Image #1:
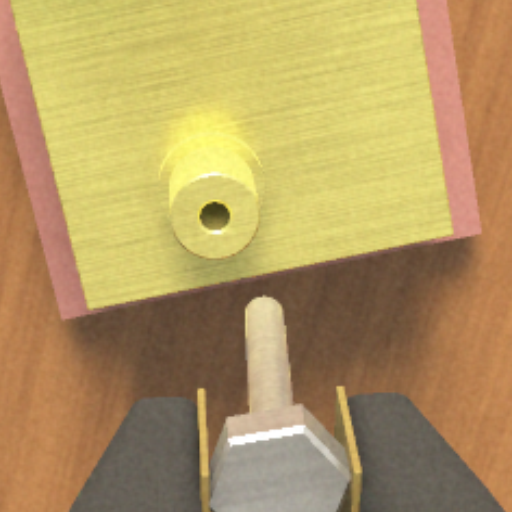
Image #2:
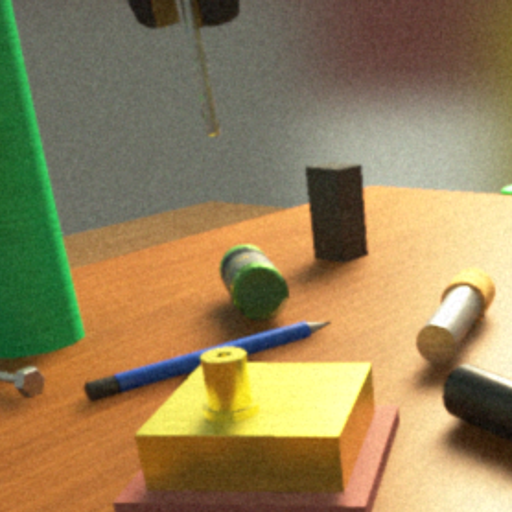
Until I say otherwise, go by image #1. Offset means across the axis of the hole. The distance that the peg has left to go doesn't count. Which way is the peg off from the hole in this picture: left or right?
right

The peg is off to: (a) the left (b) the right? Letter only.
b

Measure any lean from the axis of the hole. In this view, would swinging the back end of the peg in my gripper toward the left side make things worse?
Yes

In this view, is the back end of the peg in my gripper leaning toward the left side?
Yes

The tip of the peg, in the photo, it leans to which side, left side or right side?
right

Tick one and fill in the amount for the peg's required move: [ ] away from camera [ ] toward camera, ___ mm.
Away from camera, 9 mm
